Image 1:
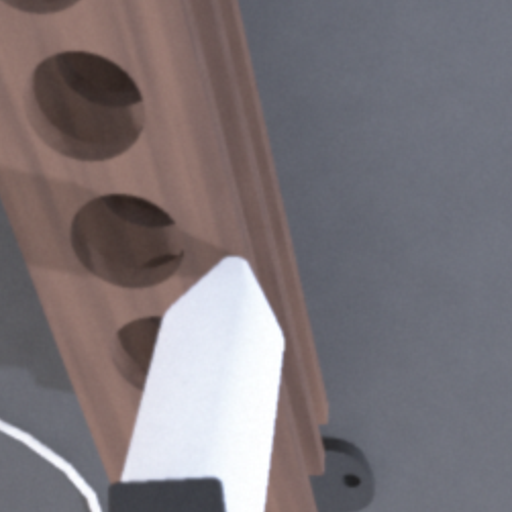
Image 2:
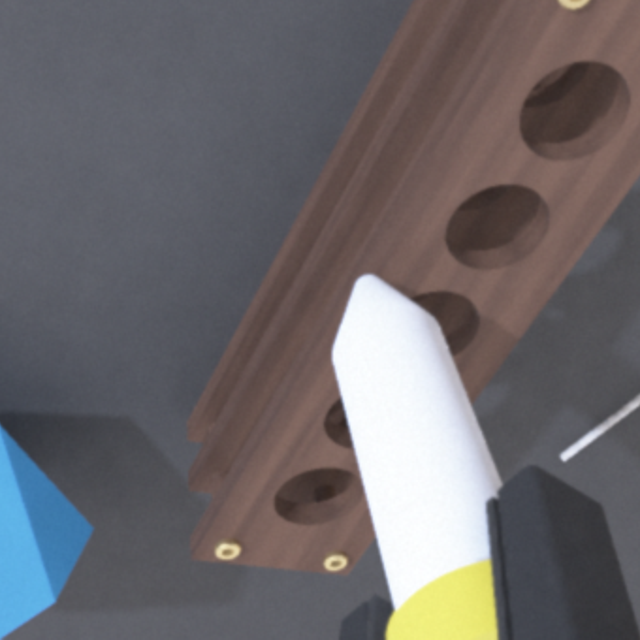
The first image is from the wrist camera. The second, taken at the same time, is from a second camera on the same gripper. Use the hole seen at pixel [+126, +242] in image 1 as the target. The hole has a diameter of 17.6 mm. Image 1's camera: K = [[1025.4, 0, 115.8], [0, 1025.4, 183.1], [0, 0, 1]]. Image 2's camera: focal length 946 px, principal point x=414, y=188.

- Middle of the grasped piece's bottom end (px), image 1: x=234, y=267
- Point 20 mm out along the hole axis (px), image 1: x=95, y=329
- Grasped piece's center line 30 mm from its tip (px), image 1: x=205, y=422
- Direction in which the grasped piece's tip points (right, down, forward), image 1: [0.21, -0.58, 0.78]
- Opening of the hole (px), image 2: x=430, y=329
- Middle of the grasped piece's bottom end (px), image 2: x=367, y=285
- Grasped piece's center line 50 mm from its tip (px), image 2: x=452, y=546
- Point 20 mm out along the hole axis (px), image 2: x=459, y=419
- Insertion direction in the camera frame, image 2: [-0.21, -0.58, 0.78]
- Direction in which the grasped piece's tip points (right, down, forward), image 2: [-0.24, -0.55, 0.80]
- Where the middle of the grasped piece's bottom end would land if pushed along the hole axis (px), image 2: x=367, y=284
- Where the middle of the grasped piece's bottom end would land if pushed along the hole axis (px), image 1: x=234, y=266
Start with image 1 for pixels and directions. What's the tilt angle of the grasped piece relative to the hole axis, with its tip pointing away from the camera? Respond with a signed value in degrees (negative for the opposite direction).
-3
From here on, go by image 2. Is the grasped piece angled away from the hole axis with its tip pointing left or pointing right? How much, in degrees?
Left, 2°
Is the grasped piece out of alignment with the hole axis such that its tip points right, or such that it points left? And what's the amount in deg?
Left, 2°
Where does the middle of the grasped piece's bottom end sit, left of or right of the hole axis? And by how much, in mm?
Left, 8.0 mm
